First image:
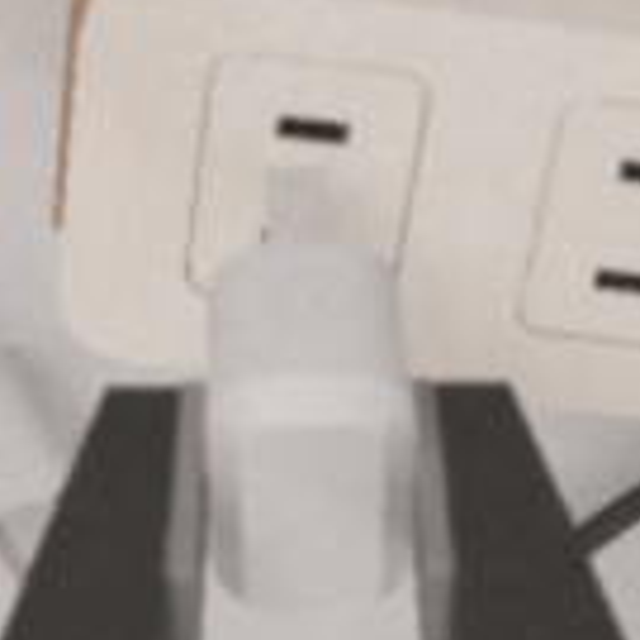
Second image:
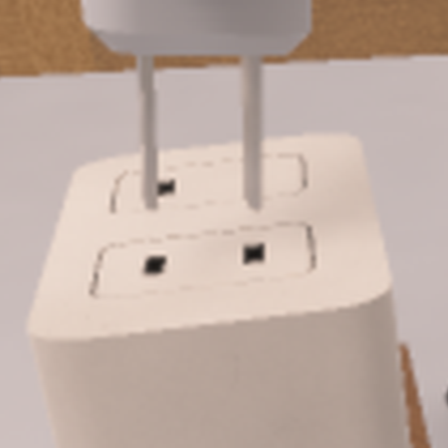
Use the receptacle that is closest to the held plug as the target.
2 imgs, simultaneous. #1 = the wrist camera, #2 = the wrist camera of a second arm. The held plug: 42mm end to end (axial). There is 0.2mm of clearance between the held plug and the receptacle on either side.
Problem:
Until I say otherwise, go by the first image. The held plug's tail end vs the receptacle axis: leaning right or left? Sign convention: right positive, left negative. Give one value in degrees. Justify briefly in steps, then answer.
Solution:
Leading end at (296, 224)
30 mm back along its center line: (307, 424)
If it were straight, that would be at (300, 383)
The difference has a component of 5.2 px right
At about 11.77 px/mm, that's 5.2 / 11.77 = 0.4 mm
Its tail end leans asin(0.4 / 30) = 1° that way, so its leading end points left
Answer: 1

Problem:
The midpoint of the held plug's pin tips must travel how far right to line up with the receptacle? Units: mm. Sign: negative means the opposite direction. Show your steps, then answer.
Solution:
Leading end at (296, 224), receptacle at (304, 187)
Gap along the axis ≈ 7.1 mm
Pushed straight in, it lands at (295, 194)
Its miss has a component of 9.0 px left
Scale that way ≈ 9.76 px/mm
Offset = 9.0 / 9.76 = 0.9 mm
Answer: 0.9

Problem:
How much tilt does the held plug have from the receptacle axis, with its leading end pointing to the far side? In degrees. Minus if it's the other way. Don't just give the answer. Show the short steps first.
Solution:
If it were straight, the held plug would be seen about 26° from end-on
It's seen about 35° from end-on
Its tail end leans 35 - 26 = 9° to the far side, so its leading end points to the near side
Answer: -9

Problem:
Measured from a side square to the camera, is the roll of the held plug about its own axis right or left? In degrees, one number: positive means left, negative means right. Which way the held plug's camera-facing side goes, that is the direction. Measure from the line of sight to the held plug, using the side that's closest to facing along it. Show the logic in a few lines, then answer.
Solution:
Across its leading end, its midline runs from (264, 225) to (328, 223)
Square to the camera, that would run from (264, 226) to (328, 222)
So it's rolled about 2° right
Answer: -2

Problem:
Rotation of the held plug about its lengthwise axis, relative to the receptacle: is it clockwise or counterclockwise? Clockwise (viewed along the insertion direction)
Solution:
counterclockwise

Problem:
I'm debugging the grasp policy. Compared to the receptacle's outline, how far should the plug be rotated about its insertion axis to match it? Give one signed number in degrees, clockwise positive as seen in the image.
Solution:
8°
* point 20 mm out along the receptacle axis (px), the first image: (307, 279)
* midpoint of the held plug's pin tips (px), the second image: (202, 205)
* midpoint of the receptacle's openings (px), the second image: (204, 259)
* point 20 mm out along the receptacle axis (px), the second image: (176, 98)
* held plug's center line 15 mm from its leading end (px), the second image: (198, 80)
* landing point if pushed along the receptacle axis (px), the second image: (211, 260)
